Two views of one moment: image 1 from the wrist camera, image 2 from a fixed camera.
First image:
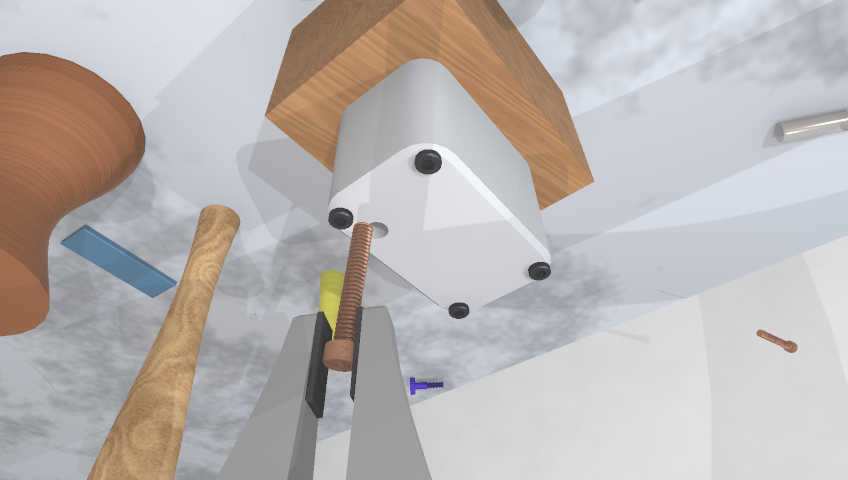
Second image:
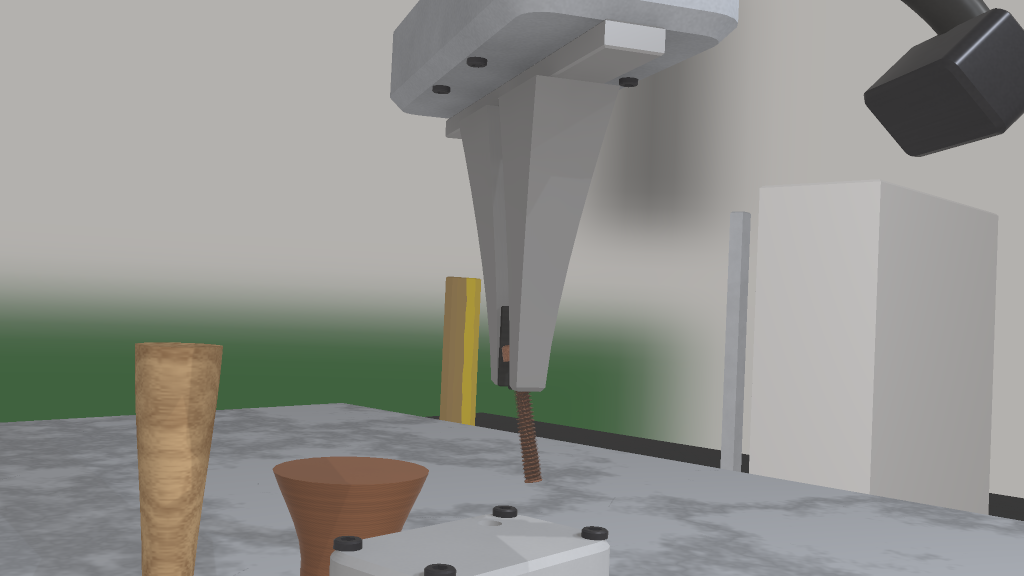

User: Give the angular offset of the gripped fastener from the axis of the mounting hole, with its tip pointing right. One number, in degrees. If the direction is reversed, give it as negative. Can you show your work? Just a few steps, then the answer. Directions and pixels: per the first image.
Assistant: Tip at (363, 227)
30 mm back along its center line: (344, 338)
If it were straight, that would be at (355, 327)
The difference has a component of 10.2 px left
At about 4.72 px/mm, that's 10.2 / 4.72 = 2.2 mm
Its back end leans asin(2.2 / 30) = 4° that way, so its tip points right
Answer: 4
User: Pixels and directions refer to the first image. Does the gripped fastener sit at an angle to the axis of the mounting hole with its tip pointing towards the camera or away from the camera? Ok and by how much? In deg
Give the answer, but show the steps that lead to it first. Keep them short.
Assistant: If it were straight, the gripped fastener would be seen about 45° from end-on
It's seen about 55° from end-on
Its back end leans 55 - 45 = 10° away from the camera, so its tip points towards the camera
Answer: towards, 10°
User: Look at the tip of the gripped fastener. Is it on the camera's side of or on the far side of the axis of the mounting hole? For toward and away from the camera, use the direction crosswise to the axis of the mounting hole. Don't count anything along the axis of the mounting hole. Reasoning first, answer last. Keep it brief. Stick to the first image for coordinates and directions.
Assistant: The first image: tip at (363, 227), mounting hole at (376, 230)
The second image: tip at (533, 481), mounting hole at (489, 523)
Let g be the gap along the axis, d the offset away from the first image's camera, and s the offset to the right in the first image
s ≈ -3.5 mm
In the first image it looks -0.6 mm out along the axis: 0.71 g + 0.71 d + 0.01 s = -0.6
In the second image it looks 11.0 mm across the axis (right is positive): -1.0 d + 0.04 s = 11.0
Solving: g = 10.3 mm, d = -11.1 mm
Answer: camera's side
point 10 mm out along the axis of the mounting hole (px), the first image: (375, 257)
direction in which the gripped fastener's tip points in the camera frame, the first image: [0.06, -0.81, 0.58]
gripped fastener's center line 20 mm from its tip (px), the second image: (523, 405)
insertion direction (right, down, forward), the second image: [-0.04, 1.00, -0.02]
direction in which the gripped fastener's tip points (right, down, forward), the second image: [0.13, 0.99, -0.08]
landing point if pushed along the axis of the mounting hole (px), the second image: (531, 521)
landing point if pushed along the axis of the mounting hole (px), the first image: (365, 199)
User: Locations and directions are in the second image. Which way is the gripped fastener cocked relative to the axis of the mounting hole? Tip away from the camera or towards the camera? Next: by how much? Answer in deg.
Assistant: towards, 4°
